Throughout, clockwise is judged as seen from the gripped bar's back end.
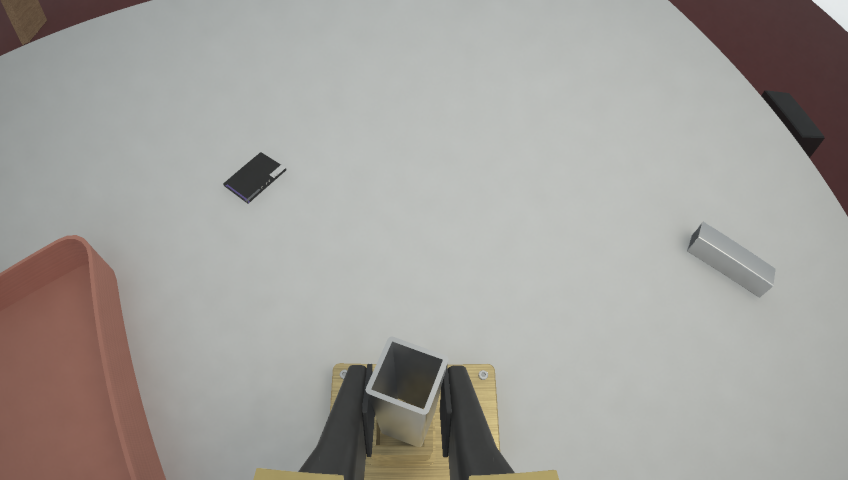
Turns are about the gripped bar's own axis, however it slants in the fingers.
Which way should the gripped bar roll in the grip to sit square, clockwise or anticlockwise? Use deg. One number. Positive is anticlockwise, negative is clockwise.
21
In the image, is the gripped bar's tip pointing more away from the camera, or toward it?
Away
